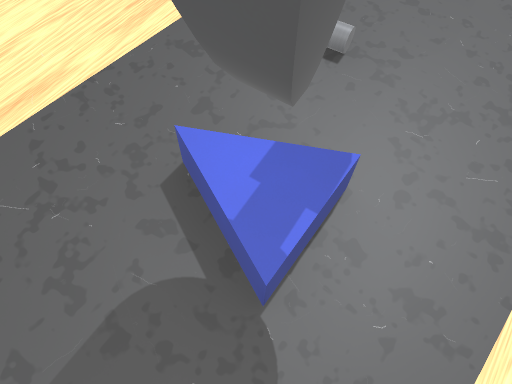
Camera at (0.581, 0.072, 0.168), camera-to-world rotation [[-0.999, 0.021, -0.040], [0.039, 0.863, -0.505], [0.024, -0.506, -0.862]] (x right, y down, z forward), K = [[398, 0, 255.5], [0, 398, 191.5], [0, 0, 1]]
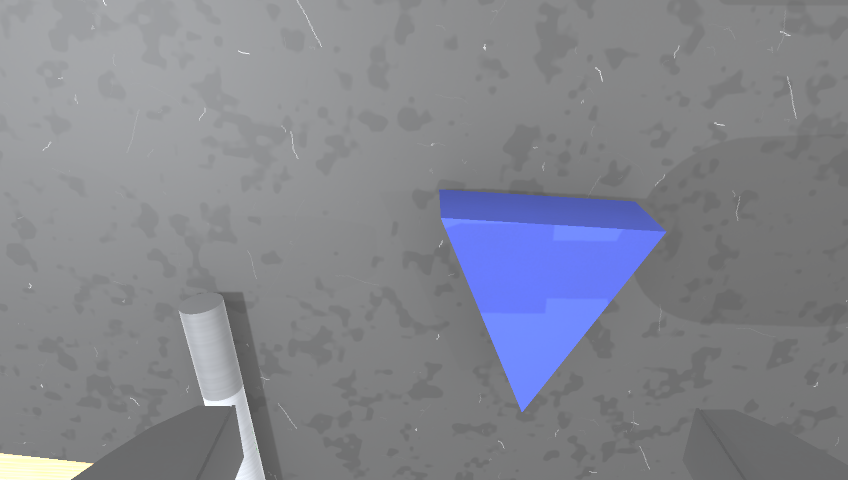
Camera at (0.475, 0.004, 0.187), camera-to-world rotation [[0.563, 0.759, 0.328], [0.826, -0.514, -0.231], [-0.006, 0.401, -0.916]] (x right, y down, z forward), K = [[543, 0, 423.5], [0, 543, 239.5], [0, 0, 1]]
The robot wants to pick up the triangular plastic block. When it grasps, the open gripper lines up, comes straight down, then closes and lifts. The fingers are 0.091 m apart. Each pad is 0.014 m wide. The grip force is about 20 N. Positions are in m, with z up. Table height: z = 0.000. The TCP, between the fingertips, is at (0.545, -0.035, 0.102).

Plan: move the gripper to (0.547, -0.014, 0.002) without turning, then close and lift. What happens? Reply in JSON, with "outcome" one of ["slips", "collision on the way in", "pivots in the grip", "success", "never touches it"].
{"outcome": "collision on the way in"}
